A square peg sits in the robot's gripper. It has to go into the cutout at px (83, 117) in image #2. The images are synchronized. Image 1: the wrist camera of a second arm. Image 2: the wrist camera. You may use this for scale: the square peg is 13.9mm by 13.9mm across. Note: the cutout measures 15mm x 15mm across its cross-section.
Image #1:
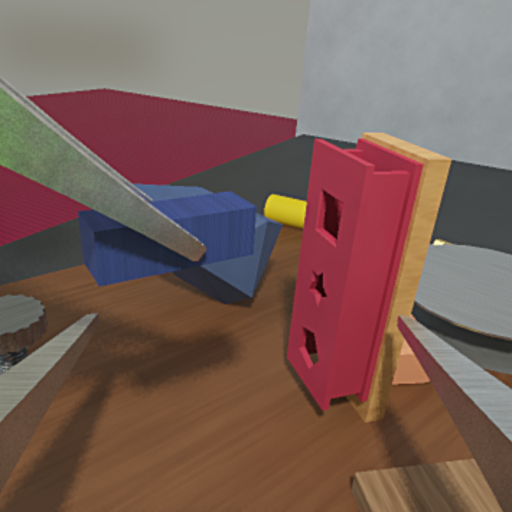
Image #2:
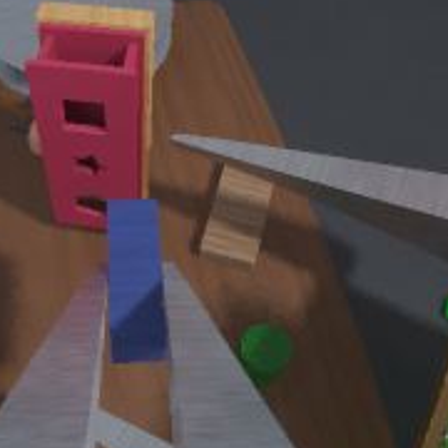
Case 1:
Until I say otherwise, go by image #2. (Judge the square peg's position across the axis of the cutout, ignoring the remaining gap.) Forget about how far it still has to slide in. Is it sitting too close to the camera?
Yes
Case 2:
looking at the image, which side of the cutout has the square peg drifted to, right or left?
right
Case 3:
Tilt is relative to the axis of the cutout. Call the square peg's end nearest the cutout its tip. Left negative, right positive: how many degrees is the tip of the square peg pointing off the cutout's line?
-12°
